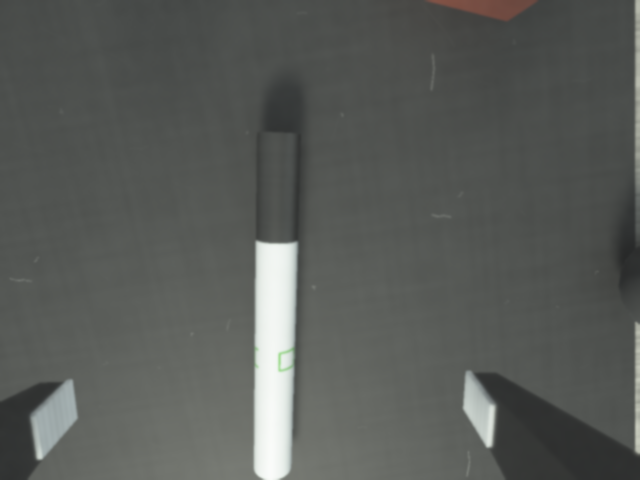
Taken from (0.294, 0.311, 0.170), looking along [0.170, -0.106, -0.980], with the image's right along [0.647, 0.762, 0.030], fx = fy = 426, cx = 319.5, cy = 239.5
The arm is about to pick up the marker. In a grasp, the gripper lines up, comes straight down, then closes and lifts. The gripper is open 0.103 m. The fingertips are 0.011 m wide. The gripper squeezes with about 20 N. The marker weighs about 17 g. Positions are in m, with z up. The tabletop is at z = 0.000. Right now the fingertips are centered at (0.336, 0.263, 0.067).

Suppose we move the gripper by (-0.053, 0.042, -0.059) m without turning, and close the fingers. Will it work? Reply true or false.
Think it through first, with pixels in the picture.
Open fingertips: (133, 141) and (413, 139)
Their height above the table: 0.008 m
Way in: clear.
The fingers overlap it by 0.008 m from their tips.
Width at the pads: 0.015 m
Once gripped, the pads press on it about 5° from head-on.
Weight: about 17 g
Center of mass: (275, 312), 0.067 m horizontally from the middle of where it's gripped
The pads can hold that.
Answer: true

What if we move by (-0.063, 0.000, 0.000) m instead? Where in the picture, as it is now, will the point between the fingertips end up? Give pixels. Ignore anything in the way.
(97, 215)

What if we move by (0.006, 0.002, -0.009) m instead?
(294, 384)
